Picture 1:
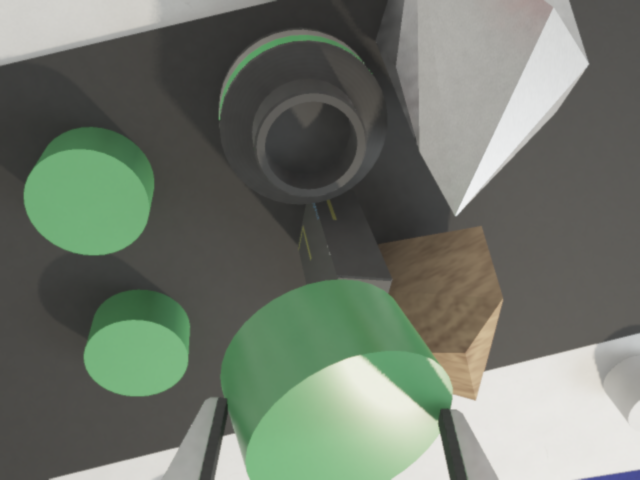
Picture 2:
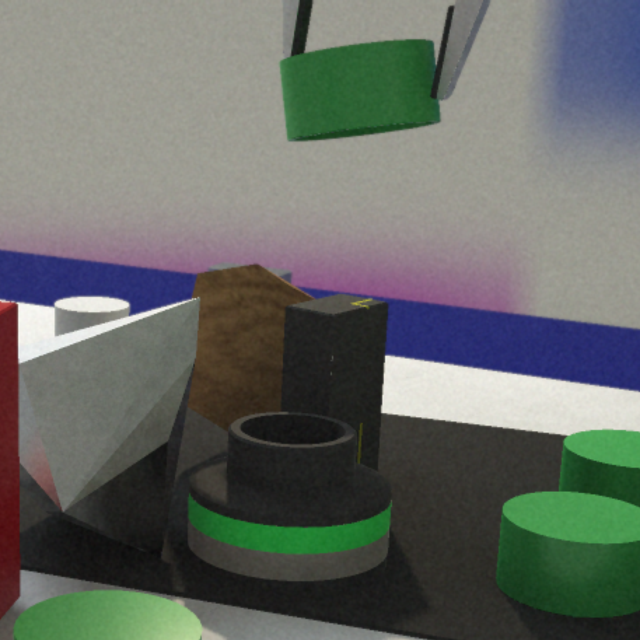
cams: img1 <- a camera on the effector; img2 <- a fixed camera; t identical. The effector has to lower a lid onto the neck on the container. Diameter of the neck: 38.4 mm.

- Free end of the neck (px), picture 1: (311, 147)
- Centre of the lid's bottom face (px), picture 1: (316, 357)
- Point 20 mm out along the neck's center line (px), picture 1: (320, 171)
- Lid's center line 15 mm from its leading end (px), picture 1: (340, 407)
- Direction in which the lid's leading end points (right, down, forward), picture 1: [-0.33, -0.54, 0.77]
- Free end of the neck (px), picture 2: (292, 429)
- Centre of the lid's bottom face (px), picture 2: (363, 131)
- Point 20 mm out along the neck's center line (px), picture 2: (295, 363)
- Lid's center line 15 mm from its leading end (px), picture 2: (358, 78)
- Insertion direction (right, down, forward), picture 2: [-0.02, 0.96, 0.28]
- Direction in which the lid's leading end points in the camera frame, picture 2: [0.11, 0.99, 0.13]
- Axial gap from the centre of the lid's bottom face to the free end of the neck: 87.0 mm
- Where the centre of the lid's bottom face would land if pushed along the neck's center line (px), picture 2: (346, 424)
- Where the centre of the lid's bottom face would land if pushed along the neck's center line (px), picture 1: (280, 187)
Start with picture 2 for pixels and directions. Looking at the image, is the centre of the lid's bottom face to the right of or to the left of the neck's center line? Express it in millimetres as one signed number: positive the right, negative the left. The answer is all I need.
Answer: +16.0
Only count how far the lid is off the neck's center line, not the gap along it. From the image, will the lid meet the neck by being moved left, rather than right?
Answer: Yes
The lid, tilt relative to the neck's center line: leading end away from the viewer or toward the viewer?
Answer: Toward
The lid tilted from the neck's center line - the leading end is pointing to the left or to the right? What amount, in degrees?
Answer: 9 degrees right
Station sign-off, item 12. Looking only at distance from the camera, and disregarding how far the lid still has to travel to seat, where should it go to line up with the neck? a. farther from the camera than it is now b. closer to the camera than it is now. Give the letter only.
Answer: b
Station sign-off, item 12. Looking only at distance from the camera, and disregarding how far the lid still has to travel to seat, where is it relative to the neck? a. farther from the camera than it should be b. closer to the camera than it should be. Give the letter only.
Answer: a
